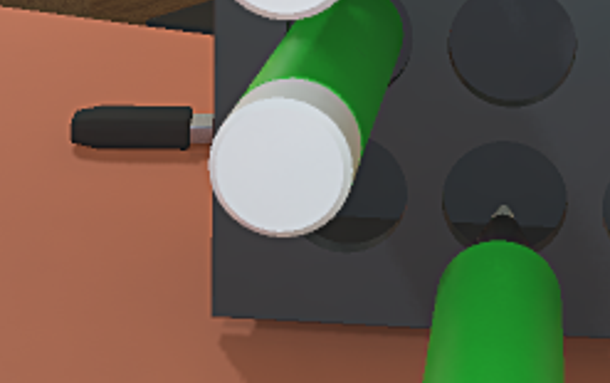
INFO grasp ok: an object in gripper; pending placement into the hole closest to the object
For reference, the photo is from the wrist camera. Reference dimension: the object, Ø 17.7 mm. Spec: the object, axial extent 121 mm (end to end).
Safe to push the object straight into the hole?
Yes. It's lined up and straight, so slide it straight in.

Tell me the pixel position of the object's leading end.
x=504, y=210

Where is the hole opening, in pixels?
x=504, y=201

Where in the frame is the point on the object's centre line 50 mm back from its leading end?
x=497, y=325

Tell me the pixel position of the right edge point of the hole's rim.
x=567, y=205

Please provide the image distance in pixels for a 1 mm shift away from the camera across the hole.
5.6

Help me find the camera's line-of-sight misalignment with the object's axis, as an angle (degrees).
18.2°

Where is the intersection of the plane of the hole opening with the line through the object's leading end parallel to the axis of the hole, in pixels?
x=504, y=196
